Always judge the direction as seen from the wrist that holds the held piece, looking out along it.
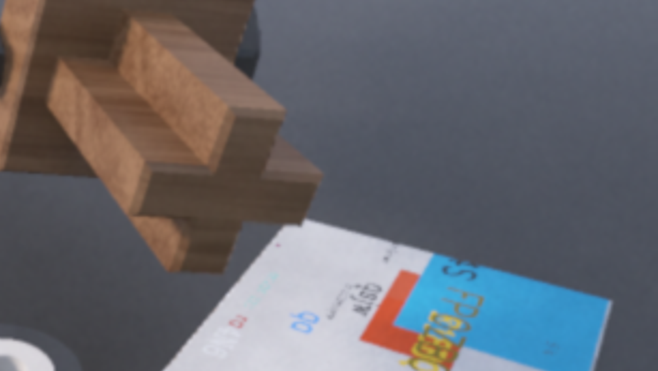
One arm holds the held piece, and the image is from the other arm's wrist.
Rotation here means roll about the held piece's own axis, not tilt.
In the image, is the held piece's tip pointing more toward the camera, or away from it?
toward
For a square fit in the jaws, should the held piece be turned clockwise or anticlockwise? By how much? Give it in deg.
clockwise, 6.9 deg
